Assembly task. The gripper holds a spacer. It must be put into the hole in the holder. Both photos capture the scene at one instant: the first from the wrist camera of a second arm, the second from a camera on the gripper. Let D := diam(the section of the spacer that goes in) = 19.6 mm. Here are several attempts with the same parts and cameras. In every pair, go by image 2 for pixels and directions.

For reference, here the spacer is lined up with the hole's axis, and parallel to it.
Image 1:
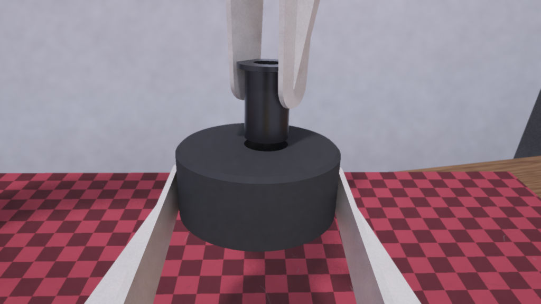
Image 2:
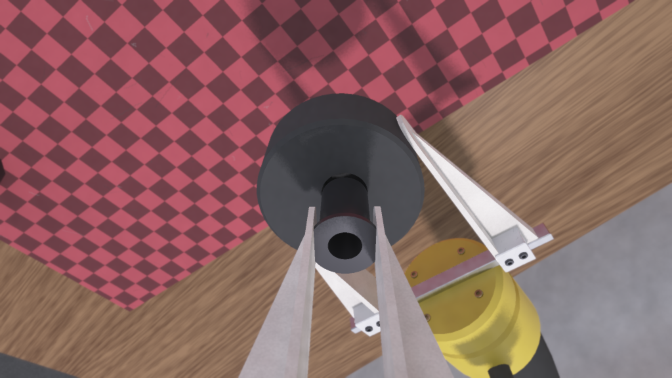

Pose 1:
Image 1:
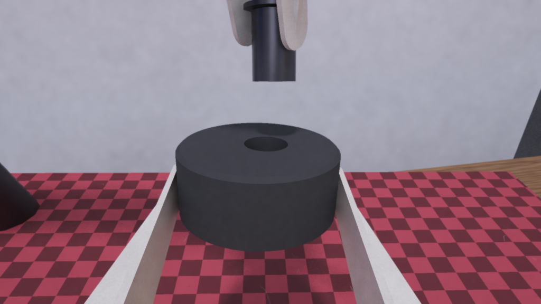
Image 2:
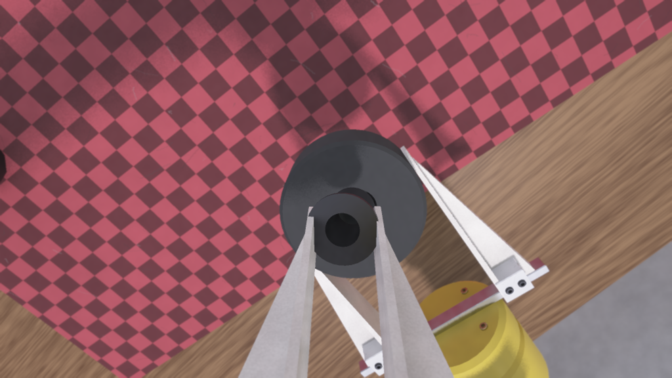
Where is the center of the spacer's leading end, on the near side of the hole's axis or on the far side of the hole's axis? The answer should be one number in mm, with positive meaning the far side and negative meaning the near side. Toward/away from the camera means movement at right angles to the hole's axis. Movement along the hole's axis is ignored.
-9.3
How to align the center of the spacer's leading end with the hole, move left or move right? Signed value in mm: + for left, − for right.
-2.1
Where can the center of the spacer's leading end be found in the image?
(352, 209)

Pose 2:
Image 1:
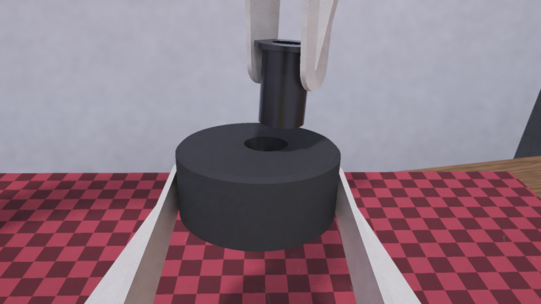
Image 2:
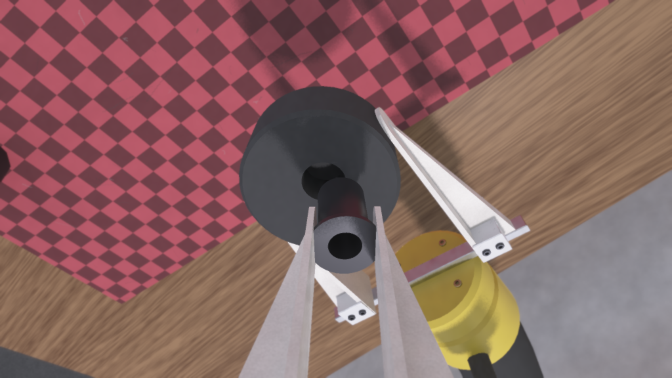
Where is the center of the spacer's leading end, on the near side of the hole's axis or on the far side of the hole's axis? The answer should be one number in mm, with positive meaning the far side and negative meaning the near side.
0.0
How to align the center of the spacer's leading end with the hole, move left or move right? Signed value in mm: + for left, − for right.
7.7
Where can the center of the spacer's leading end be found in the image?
(341, 197)

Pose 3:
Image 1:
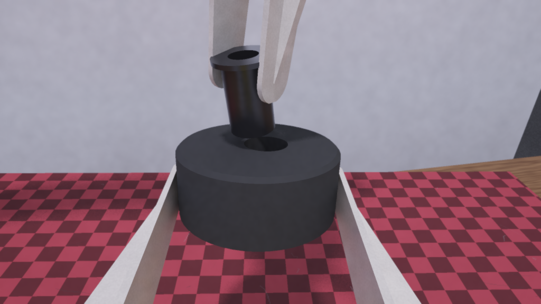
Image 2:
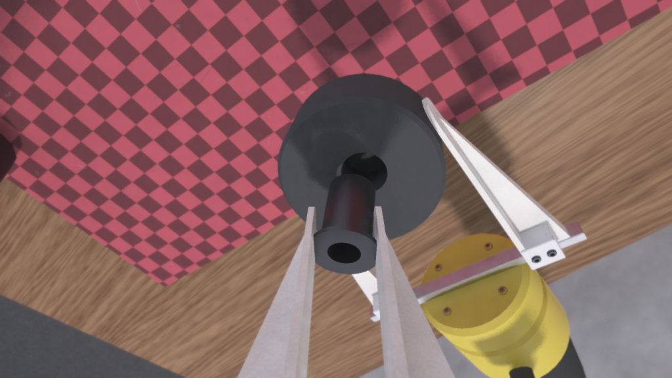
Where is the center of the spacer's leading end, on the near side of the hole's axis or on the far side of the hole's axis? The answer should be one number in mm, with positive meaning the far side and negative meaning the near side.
4.8
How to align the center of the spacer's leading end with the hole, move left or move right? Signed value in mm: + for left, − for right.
-3.7
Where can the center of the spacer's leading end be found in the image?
(352, 191)

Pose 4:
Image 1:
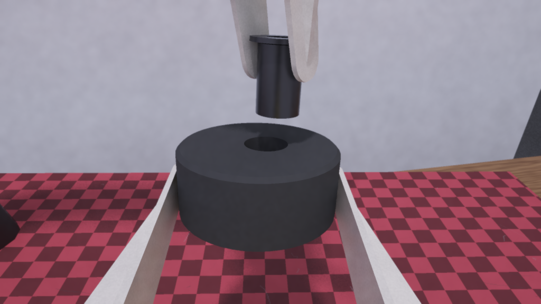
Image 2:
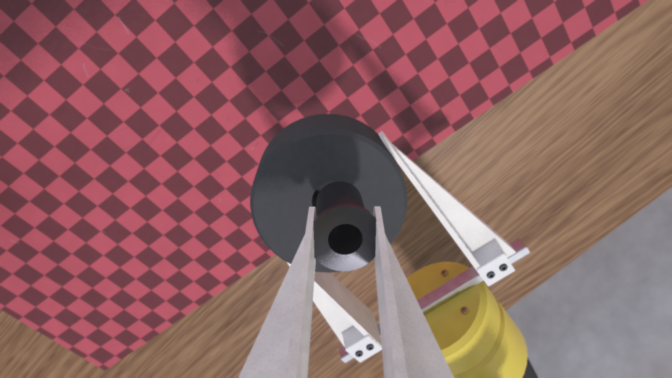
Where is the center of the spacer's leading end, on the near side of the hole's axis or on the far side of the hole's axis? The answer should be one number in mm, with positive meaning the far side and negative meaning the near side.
-5.2
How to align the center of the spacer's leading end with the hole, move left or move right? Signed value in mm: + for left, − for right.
2.4
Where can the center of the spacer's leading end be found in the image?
(339, 202)
